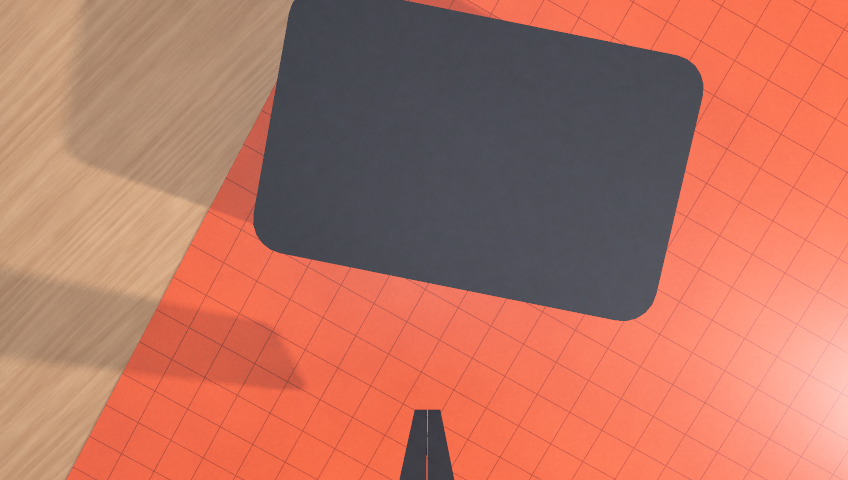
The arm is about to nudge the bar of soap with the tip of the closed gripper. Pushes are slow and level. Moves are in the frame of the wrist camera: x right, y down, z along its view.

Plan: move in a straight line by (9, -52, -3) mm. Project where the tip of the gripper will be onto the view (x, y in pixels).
(463, 223)

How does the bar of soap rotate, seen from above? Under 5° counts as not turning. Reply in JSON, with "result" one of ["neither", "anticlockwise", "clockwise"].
{"result": "neither"}
